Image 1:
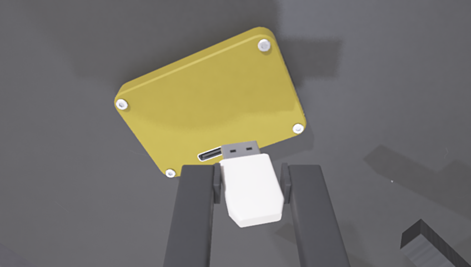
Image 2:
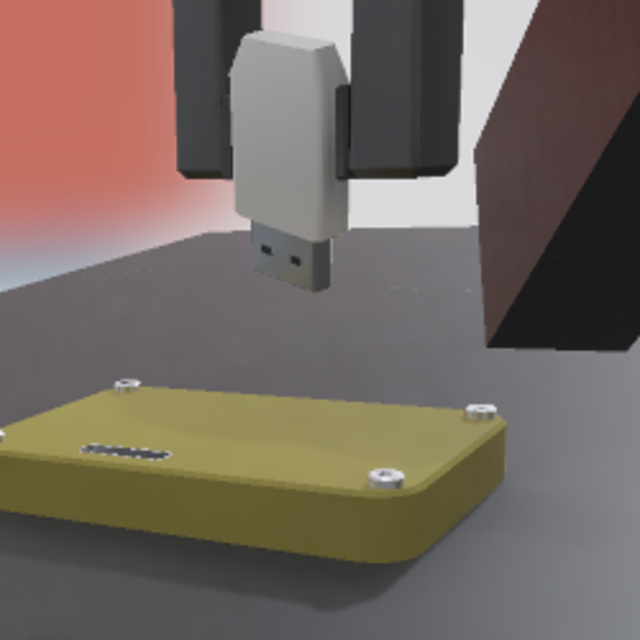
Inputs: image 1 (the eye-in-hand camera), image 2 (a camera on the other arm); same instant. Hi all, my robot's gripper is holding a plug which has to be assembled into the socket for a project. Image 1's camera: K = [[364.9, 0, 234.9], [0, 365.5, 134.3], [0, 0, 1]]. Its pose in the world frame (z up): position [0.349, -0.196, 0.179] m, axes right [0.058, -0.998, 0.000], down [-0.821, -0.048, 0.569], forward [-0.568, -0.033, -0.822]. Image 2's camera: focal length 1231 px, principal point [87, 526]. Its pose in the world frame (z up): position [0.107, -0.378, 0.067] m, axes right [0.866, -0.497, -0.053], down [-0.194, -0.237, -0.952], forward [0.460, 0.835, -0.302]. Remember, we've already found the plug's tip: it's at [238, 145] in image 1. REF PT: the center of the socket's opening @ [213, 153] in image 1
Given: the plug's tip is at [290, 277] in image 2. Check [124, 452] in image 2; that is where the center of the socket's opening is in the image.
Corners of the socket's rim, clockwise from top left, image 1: [197, 155], [225, 145], [228, 151], [201, 161]
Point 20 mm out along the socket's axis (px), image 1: [211, 176]
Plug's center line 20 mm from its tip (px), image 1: [248, 179]
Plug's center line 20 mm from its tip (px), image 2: [289, 166]
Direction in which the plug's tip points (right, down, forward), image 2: [0.10, 0.83, 0.55]
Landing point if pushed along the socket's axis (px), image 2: [291, 439]
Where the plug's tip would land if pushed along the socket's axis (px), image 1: [238, 112]

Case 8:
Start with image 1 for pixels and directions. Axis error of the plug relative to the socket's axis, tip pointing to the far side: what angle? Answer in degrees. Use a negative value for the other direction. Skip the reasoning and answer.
-11

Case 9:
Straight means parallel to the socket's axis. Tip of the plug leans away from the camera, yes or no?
No

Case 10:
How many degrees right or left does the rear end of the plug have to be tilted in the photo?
12° left.

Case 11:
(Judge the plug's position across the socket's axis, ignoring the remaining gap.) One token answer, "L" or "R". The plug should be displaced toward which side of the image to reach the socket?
L

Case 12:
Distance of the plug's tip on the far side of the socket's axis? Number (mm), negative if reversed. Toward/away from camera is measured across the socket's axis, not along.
-28.3

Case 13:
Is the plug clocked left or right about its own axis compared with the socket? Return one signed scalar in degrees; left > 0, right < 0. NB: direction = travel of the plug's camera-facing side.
-24
